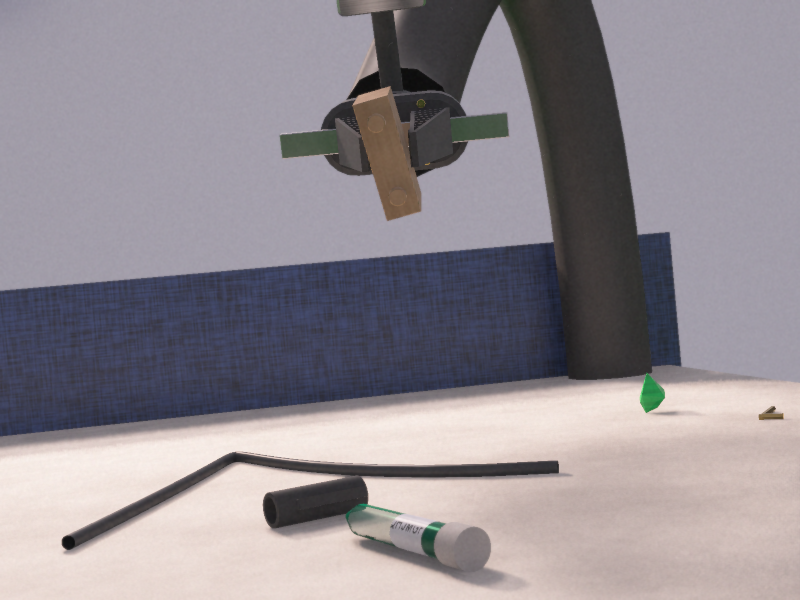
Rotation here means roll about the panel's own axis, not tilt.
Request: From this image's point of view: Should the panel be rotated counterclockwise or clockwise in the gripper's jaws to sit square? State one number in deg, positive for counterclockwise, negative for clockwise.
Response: -11

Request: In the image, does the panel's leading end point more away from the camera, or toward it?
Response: toward

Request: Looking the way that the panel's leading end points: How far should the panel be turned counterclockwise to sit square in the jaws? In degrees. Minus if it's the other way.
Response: 11
